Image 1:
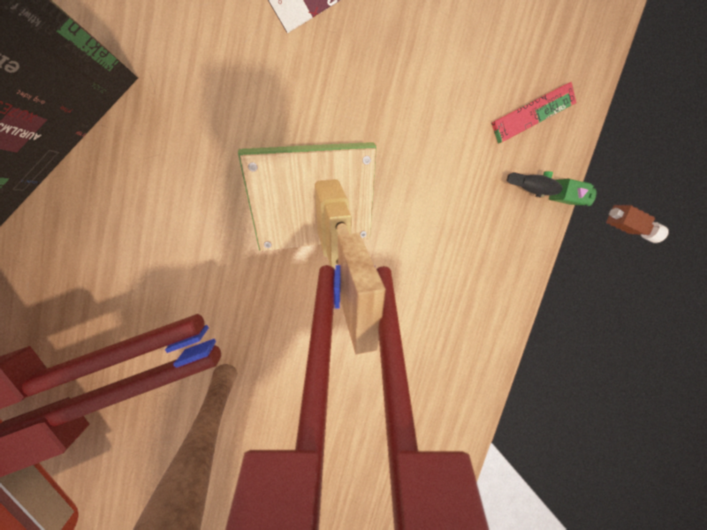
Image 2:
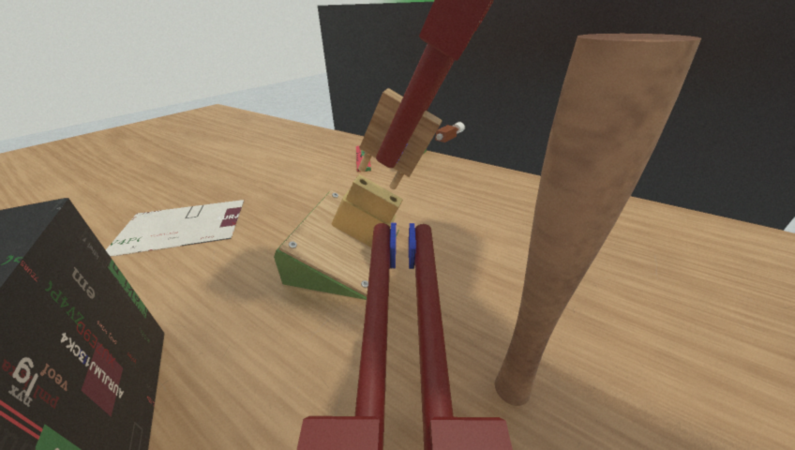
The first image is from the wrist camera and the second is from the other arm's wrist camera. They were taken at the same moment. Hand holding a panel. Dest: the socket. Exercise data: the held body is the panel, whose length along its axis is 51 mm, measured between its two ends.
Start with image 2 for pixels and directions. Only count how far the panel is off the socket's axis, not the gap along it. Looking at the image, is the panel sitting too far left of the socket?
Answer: Yes
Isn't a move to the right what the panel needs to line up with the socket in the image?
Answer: Yes
